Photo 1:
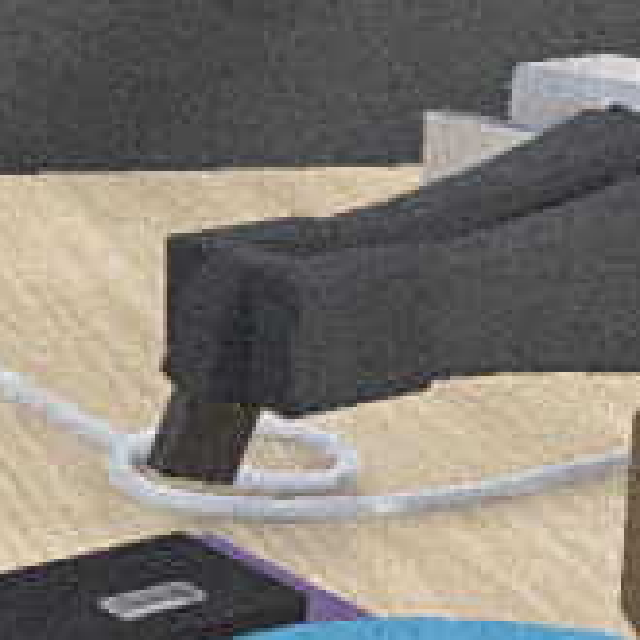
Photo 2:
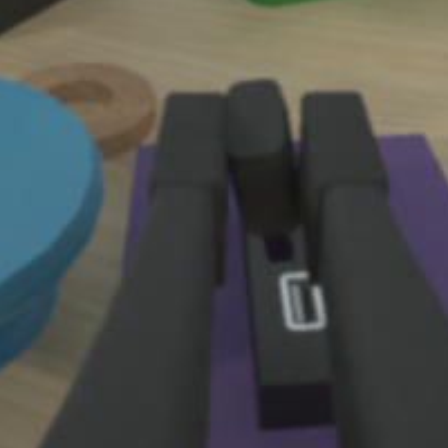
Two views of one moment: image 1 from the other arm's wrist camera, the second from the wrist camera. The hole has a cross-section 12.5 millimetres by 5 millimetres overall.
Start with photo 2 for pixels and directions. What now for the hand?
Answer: Tilt the gripped component's upper end 7° right and 16° to the far side, pivoting on its bottom. Roll it 3° counterclockwise, as seen from its upper end. Shift the gripped component 5 mm right and 2 mm to the far side. Then push it straight in.
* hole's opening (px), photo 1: (153, 599)
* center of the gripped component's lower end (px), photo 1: (189, 474)
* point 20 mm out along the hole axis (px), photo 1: (157, 460)
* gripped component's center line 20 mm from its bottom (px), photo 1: (241, 333)
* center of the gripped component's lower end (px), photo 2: (279, 233)
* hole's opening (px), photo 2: (302, 300)
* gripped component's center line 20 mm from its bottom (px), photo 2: (264, 161)
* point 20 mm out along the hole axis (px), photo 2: (308, 222)
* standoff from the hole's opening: 19 mm
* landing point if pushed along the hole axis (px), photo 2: (276, 307)
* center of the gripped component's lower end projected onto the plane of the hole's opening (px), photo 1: (183, 609)

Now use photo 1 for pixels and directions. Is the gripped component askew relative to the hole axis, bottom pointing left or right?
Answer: left
